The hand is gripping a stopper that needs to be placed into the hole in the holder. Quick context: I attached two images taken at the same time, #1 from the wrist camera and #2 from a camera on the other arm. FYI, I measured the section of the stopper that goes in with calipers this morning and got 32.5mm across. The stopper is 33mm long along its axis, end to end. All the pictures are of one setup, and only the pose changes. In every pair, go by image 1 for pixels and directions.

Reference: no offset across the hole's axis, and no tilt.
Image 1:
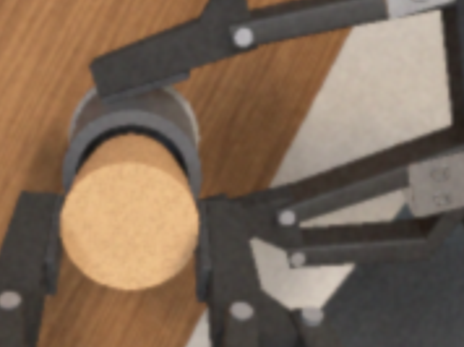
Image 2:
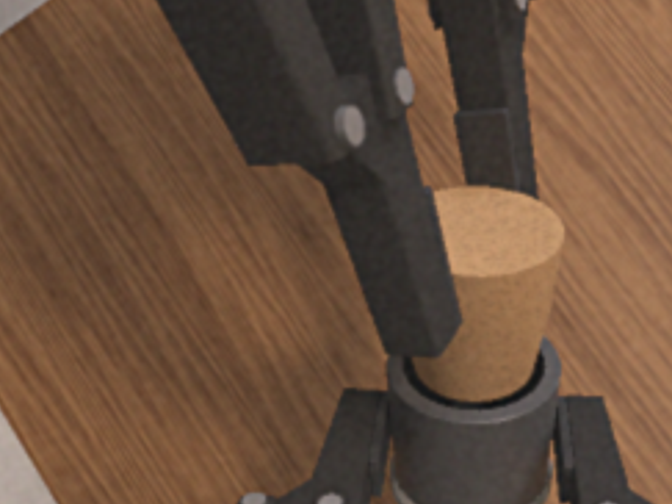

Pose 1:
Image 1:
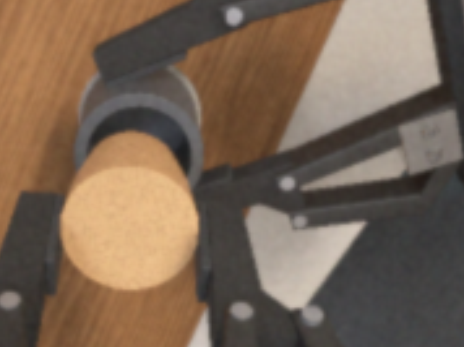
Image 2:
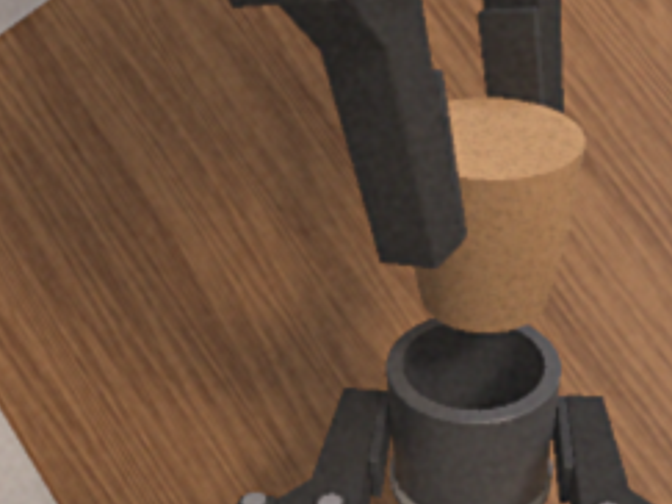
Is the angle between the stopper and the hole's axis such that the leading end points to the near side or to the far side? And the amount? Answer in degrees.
0°
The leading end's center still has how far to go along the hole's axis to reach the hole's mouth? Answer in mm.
17.3 mm
